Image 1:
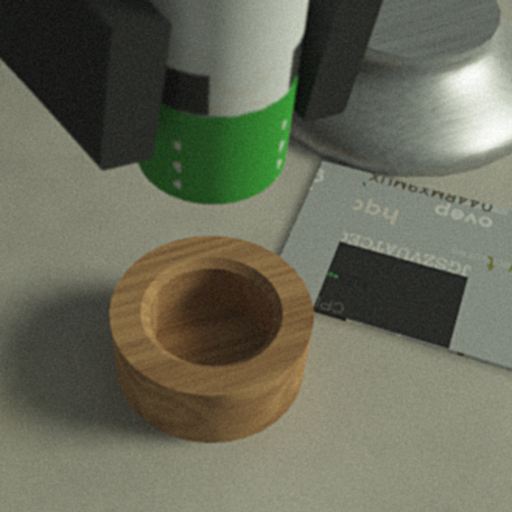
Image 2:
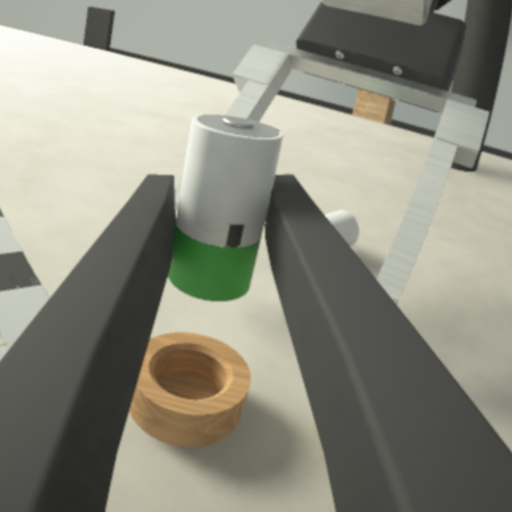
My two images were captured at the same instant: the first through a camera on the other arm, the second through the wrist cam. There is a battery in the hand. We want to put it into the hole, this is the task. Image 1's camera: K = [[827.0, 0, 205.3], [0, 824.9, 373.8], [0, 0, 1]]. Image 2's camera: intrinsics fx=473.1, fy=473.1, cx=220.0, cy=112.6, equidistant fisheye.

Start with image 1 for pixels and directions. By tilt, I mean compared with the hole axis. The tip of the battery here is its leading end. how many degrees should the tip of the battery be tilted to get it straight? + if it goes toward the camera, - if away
+2°
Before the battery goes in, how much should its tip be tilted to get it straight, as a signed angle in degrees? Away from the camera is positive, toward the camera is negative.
-2°
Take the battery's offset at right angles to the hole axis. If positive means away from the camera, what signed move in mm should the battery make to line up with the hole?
-1 mm
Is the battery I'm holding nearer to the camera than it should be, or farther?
It's farther than it should be.
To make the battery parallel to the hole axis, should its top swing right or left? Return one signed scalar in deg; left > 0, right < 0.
1
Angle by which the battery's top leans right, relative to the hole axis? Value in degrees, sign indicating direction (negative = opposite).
1
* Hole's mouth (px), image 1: (211, 310)
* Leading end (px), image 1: (210, 151)
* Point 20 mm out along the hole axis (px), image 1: (213, 245)
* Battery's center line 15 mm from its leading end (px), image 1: (213, 78)
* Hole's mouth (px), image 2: (191, 370)
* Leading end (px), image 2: (208, 279)
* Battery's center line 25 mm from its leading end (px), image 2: (222, 207)
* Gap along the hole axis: 42 mm
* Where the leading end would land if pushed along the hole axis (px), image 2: (190, 373)
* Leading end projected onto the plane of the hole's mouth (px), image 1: (207, 304)
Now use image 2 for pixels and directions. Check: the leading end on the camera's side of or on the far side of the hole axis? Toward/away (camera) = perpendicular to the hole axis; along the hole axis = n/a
Camera's side
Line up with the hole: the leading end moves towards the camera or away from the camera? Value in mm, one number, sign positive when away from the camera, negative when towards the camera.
2
